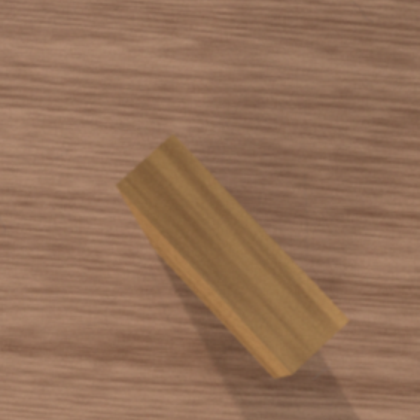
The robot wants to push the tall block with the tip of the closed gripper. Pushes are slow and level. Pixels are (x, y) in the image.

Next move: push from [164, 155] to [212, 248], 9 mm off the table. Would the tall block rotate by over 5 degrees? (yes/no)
no
